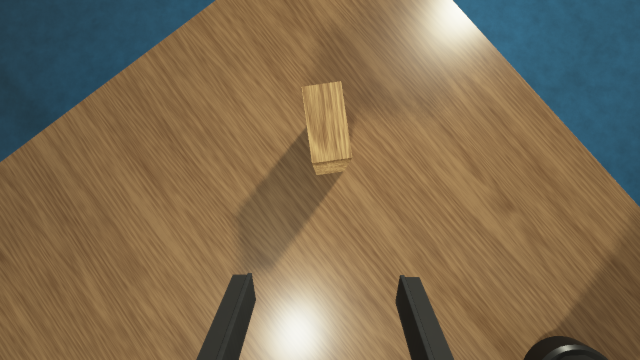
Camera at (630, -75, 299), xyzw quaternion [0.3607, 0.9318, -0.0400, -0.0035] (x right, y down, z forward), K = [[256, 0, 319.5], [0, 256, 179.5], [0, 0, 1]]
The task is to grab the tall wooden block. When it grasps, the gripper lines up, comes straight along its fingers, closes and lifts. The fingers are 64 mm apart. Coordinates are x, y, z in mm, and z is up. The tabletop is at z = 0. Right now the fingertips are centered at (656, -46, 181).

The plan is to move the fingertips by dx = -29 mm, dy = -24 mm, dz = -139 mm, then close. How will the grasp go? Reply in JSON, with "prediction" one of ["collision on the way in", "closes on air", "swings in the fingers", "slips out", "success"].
{"prediction": "closes on air"}
